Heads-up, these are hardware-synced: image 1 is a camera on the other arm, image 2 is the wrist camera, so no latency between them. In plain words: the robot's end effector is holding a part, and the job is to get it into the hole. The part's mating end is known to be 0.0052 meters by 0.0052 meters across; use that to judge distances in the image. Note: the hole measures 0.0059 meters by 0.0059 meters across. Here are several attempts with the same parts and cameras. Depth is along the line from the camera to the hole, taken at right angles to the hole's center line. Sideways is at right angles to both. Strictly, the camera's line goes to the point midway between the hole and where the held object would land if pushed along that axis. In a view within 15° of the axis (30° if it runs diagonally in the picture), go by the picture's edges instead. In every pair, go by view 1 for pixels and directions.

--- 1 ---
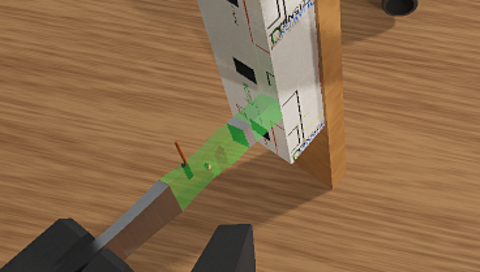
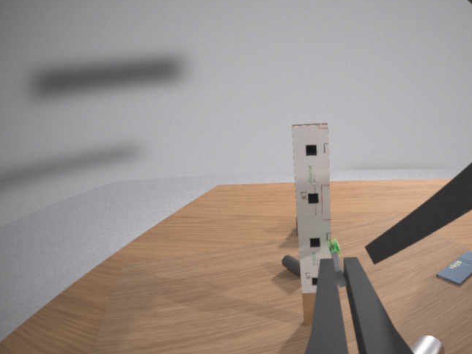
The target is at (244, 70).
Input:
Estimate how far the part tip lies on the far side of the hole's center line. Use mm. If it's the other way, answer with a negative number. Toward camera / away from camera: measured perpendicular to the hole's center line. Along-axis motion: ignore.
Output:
-6
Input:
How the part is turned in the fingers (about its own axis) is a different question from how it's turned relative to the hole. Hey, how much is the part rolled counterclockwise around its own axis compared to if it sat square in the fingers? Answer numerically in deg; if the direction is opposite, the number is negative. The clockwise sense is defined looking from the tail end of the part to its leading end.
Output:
+20.1
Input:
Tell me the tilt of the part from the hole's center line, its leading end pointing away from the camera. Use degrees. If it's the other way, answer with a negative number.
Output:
+7.5
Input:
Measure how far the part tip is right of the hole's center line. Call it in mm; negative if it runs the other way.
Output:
+10
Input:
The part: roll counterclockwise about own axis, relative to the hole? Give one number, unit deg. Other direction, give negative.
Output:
+20.2
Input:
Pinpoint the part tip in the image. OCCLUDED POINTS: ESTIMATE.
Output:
(272, 104)
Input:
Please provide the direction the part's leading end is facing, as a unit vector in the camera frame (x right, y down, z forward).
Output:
[0.60, -0.57, 0.57]
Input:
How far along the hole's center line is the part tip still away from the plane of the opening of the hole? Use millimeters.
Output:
4 mm

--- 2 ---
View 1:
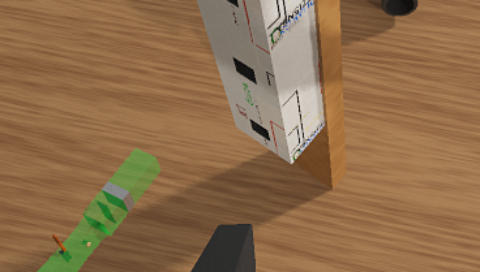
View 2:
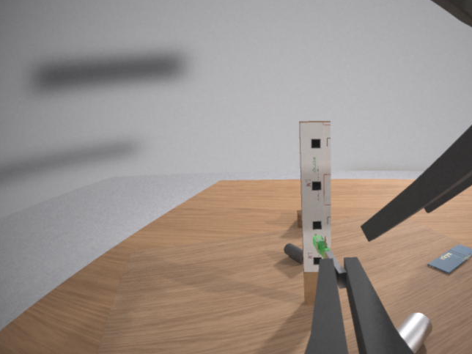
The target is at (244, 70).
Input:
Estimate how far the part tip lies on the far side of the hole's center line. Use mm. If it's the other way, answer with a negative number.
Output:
-1
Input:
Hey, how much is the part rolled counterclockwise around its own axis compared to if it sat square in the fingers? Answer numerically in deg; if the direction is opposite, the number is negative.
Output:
+0.4
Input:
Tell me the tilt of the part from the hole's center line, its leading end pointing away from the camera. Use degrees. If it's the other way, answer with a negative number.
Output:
+9.5
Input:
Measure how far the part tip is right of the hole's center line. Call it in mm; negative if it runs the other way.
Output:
-2
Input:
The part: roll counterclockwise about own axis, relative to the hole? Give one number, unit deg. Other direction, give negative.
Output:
+1.3
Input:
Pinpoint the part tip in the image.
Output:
(148, 159)
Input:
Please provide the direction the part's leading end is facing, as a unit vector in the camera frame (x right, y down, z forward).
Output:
[0.43, -0.69, 0.58]
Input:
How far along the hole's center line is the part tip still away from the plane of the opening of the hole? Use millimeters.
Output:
29 mm

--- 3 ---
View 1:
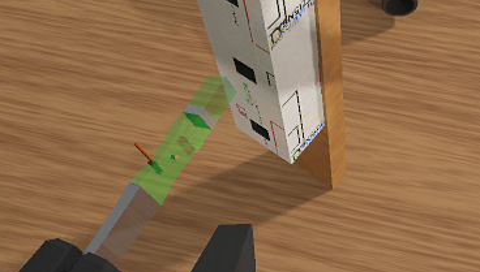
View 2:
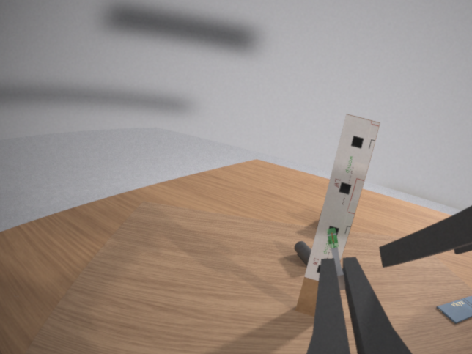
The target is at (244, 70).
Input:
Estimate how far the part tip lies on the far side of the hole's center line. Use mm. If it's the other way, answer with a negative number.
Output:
-1
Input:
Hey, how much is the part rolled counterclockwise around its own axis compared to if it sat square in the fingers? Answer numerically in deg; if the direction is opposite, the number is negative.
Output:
+7.9
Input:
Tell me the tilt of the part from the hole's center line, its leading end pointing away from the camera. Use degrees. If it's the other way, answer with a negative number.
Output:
+6.1
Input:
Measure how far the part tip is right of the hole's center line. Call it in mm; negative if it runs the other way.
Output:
-2
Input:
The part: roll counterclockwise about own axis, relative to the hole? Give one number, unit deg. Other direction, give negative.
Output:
+23.5
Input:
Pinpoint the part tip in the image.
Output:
(223, 83)
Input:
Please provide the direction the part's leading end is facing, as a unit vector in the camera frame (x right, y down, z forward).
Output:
[0.42, -0.74, 0.52]
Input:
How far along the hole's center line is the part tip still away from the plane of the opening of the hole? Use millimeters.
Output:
6 mm

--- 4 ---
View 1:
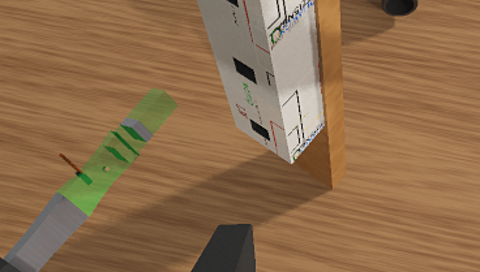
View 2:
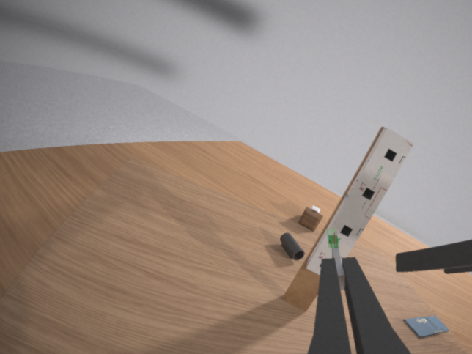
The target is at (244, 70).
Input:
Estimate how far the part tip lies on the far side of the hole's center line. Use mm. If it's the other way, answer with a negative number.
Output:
+6
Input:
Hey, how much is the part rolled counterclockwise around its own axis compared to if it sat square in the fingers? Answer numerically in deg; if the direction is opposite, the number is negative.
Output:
0.0
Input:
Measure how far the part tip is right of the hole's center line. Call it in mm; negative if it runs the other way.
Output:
-9
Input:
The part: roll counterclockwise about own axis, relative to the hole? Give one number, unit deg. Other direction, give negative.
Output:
+30.4
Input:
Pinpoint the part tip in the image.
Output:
(165, 96)
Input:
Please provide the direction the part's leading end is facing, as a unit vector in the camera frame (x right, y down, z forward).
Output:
[0.50, -0.72, 0.48]
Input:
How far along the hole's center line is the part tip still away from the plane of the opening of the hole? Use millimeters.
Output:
15 mm

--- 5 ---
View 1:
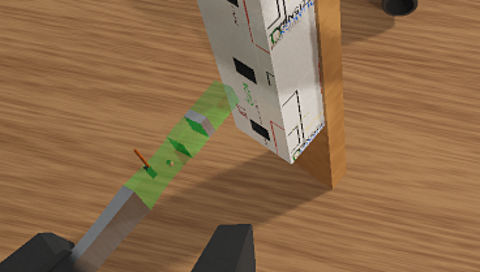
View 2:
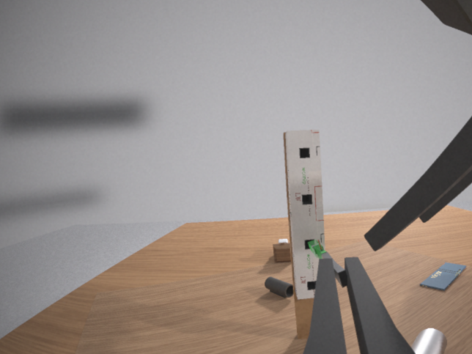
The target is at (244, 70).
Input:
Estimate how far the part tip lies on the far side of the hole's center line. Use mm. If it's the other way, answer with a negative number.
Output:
-2
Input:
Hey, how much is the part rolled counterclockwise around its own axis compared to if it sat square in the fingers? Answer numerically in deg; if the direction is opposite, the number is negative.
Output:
+15.0
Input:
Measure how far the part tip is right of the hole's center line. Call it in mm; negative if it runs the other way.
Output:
0
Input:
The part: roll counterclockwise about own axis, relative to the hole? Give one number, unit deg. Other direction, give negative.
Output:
+14.4
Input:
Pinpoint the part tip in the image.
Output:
(227, 90)
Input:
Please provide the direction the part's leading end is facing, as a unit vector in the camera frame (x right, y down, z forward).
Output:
[0.52, -0.71, 0.47]
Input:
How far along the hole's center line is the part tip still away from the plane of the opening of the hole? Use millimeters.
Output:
7 mm
